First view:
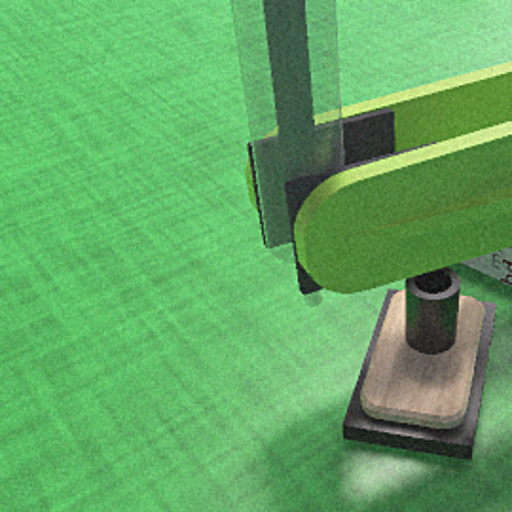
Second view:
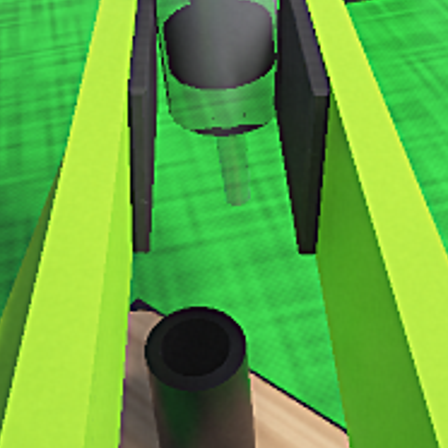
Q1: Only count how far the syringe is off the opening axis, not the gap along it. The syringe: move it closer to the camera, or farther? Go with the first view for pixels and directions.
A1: Farther
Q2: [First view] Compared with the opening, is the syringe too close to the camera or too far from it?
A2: Too close
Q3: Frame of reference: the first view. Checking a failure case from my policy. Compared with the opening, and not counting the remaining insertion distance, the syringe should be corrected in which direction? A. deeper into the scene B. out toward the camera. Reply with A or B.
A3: A
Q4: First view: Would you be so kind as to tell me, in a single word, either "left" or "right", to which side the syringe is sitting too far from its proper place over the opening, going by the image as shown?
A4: left
